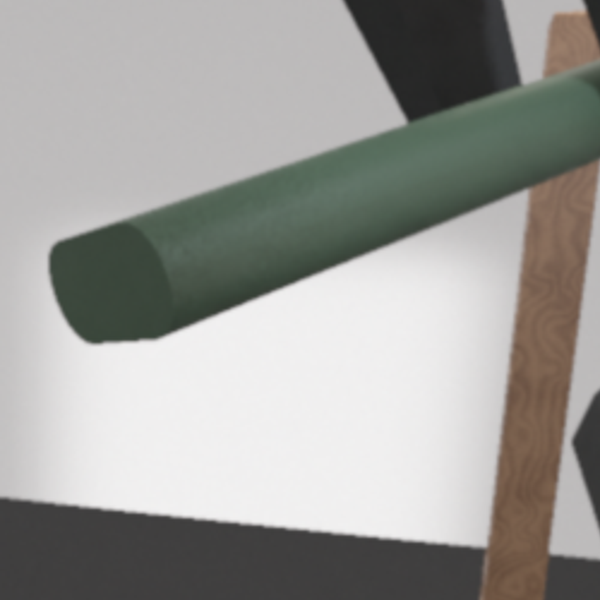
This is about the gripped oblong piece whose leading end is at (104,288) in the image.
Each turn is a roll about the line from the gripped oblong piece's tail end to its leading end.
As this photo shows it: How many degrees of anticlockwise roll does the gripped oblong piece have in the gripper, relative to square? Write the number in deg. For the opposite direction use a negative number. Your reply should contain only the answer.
-8.0

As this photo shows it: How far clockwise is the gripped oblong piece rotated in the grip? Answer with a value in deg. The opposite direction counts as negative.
8.0

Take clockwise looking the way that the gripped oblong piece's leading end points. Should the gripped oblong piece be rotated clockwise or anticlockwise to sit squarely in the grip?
clockwise

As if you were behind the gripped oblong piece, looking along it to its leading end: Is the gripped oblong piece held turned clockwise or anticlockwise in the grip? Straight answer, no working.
anticlockwise

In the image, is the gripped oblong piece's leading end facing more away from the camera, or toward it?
toward
